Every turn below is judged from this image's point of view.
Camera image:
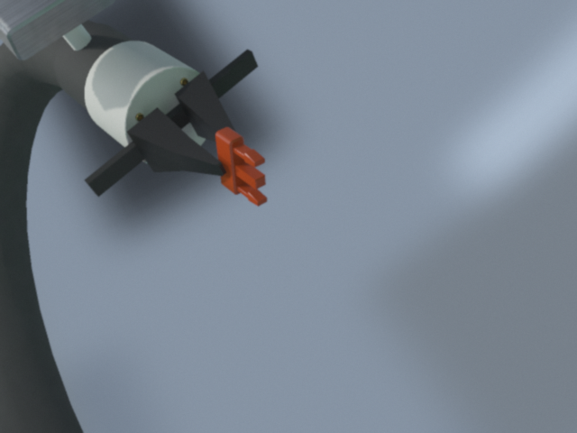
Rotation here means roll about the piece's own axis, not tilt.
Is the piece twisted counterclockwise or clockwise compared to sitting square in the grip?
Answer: Clockwise
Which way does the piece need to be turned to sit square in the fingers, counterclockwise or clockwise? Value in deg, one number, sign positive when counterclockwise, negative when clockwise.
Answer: 19
